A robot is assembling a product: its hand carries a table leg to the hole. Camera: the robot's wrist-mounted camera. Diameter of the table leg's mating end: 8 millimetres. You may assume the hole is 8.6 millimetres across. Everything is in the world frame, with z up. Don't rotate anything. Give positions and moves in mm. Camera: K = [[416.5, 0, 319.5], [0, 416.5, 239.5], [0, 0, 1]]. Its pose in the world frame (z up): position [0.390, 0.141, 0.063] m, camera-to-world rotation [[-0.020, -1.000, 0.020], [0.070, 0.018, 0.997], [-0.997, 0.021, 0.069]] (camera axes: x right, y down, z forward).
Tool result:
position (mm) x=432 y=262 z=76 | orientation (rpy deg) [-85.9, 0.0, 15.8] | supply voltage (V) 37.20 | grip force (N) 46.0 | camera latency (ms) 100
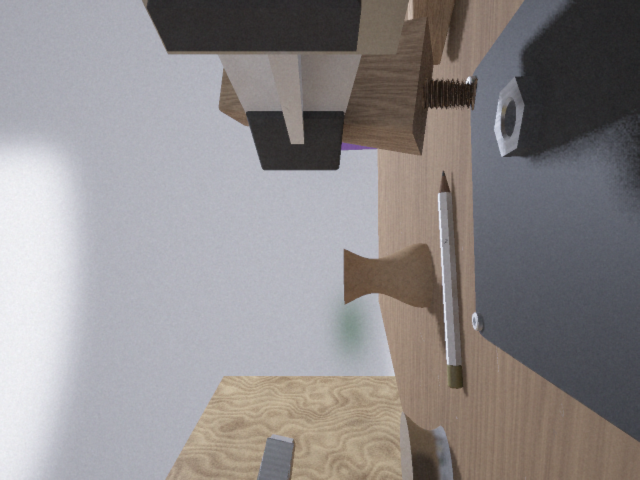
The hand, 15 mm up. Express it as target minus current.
x=0 y=0 z=15
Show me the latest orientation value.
[-85.9, 0.0, 15.8]
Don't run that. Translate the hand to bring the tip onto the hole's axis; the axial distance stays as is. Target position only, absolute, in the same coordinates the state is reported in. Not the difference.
x=424 y=258 z=76
